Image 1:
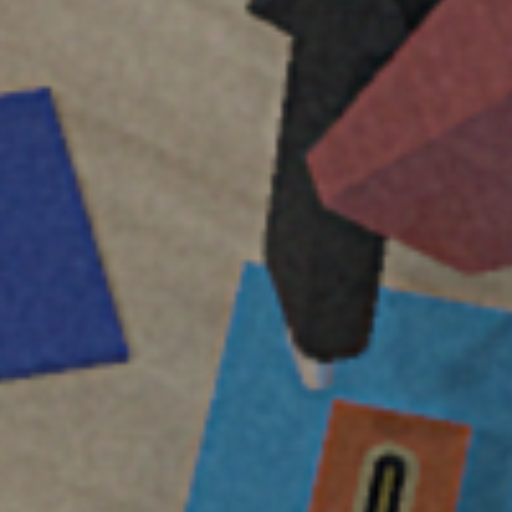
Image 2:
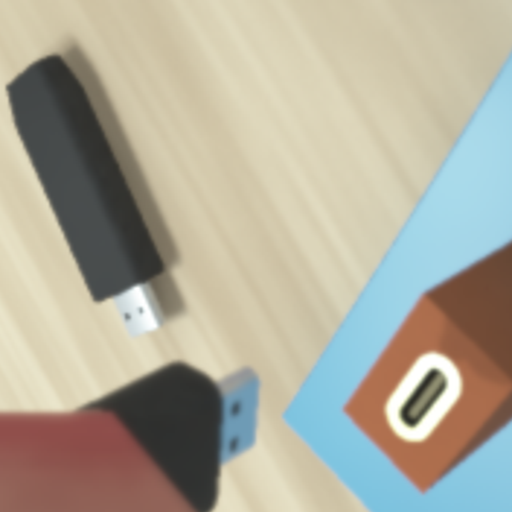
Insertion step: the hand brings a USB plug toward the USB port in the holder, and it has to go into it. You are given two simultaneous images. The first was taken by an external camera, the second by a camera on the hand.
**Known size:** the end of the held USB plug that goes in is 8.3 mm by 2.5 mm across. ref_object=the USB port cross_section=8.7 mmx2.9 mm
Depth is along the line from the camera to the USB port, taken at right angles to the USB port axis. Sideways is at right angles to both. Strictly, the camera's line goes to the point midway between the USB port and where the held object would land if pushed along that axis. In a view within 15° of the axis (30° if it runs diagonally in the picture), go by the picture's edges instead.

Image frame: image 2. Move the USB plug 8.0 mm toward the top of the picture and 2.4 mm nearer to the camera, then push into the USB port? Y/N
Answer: No. That move goes the wrong way. Turn the USB plug 26° clockwise, as seen from its back end. Move the USB plug 8.0 mm toward the bottom of the picture and 2.4 mm nearer to the camera. Then push it straight in.
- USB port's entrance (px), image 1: (385,493)
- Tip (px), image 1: (307,352)
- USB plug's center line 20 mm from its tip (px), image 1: (331,196)
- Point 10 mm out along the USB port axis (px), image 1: (397,424)
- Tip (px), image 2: (248,407)
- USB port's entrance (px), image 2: (423,398)
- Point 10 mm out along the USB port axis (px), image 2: (363,440)
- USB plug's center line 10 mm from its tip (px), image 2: (169,451)
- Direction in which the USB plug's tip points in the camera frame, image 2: [0.69, -0.34, 0.64]
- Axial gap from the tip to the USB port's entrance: 17.4 mm
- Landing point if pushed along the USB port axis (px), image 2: (363,339)
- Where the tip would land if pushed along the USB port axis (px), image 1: (289,475)
